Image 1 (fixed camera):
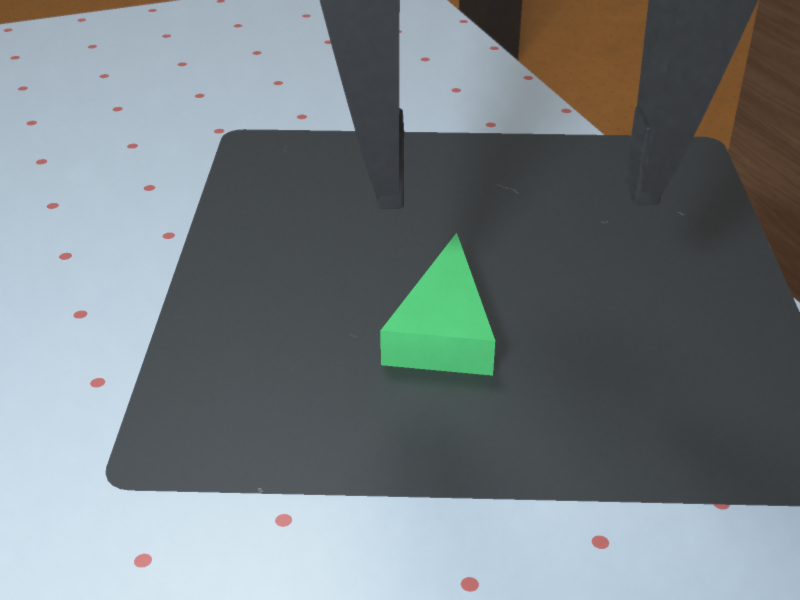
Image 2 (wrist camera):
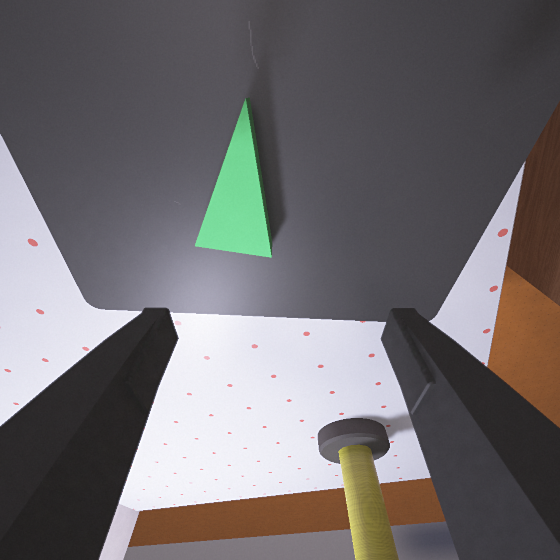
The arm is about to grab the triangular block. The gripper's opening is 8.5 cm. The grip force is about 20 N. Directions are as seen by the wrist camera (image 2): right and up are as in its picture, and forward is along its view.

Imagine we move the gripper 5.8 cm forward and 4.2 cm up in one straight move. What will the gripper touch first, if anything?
The triangular block
